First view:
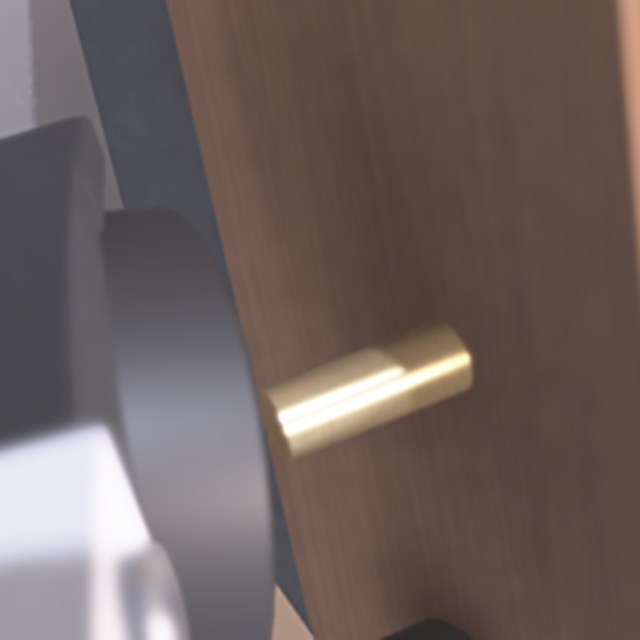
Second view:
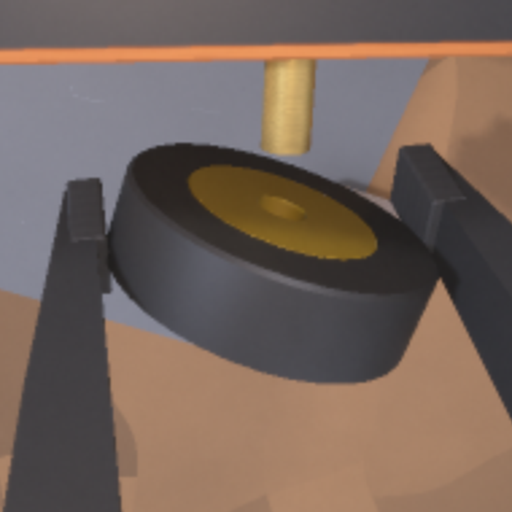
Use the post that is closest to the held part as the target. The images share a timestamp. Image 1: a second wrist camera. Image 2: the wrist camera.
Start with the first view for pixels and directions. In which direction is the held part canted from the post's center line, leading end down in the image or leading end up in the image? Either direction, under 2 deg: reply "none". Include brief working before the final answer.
Leading end at [184, 463]
10 mm back along its center line: [96, 473]
If it were straight, that would be at [100, 497]
The difference has a component of 23.5 px up in the image
At about 9.4 px/mm, that's 23.5 / 9.4 = 2.5 mm
Its back end leans asin(2.5 / 10) = 14° that way, so its leading end points down in the image
Final answer: down
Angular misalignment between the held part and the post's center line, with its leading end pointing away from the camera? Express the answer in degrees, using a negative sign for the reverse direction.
7
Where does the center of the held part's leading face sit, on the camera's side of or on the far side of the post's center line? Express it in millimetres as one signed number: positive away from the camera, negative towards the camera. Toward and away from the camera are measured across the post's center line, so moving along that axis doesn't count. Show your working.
The first view: leading end at [184, 463], post at [274, 425]
The second view: leading end at [282, 207], post at [285, 147]
Let g be the gap along the axis, d the offset away from the first view's camera, and s the offset downward in the first view
s ≈ 0.2 mm
In the first view it looks 10.7 mm out along the axis: 0.97 g + 0.24 d = 10.7
In the second view it looks 10.7 mm out along the axis: 0.95 g - 0.28 d + 0.1 s = 10.7
Solving: g = 11.1 mm, d = -0.4 mm
Final answer: -0.4
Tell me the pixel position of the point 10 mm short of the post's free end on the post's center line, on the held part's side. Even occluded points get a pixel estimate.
[192, 458]
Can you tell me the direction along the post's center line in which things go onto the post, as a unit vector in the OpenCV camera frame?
[0.92, -0.33, 0.20]
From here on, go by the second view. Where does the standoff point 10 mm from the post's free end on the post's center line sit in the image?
[282, 201]
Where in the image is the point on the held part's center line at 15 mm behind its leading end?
[255, 280]
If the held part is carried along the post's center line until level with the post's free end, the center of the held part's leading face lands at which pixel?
[285, 148]
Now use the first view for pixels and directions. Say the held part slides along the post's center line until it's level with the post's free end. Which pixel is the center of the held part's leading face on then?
[275, 427]
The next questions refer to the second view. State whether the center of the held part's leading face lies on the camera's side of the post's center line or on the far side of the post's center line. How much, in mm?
camera's side, 0.4 mm
